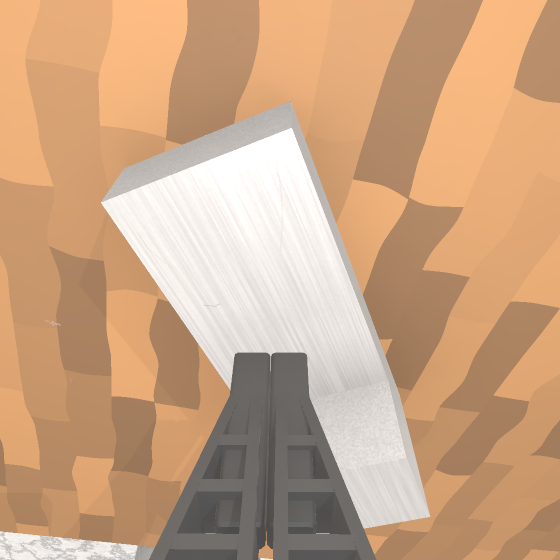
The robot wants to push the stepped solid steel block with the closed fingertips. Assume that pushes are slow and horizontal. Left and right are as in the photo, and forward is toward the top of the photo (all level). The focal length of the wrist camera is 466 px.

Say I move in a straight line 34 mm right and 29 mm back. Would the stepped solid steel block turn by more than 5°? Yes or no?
Yes

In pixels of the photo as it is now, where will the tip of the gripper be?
[406, 443]

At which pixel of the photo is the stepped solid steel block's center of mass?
[300, 361]

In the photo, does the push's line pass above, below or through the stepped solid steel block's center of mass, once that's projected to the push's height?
Above it

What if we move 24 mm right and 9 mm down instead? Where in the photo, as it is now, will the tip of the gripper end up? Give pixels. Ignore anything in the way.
[374, 337]

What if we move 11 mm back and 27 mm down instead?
[275, 321]

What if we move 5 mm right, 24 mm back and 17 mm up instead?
[291, 497]

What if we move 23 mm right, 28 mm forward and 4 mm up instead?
[395, 273]
